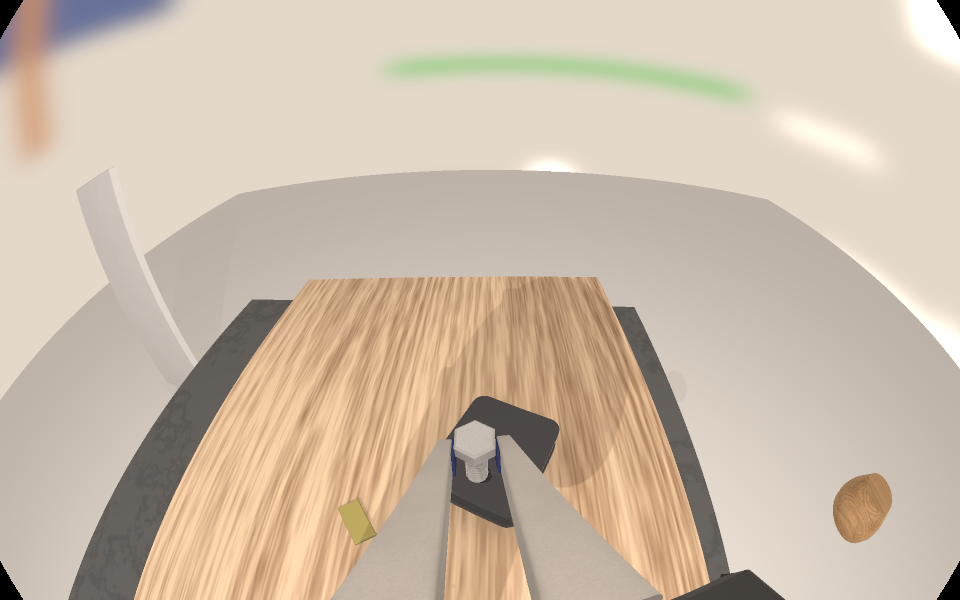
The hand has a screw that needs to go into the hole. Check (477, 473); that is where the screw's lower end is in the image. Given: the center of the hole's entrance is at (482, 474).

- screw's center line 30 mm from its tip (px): (475, 445)
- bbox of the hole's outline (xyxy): [472, 465, 492, 483]
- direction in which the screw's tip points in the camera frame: [0.03, 0.83, 0.56]
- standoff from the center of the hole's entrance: 31 mm
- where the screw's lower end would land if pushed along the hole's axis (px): (478, 495)
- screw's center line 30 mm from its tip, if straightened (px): (475, 445)
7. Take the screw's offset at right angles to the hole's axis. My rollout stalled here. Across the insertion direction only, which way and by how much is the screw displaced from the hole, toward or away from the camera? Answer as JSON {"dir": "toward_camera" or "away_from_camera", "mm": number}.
{"dir": "toward_camera", "mm": 15}
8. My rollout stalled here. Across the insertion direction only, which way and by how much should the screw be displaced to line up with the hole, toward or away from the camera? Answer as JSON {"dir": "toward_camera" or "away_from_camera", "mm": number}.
{"dir": "away_from_camera", "mm": 15}
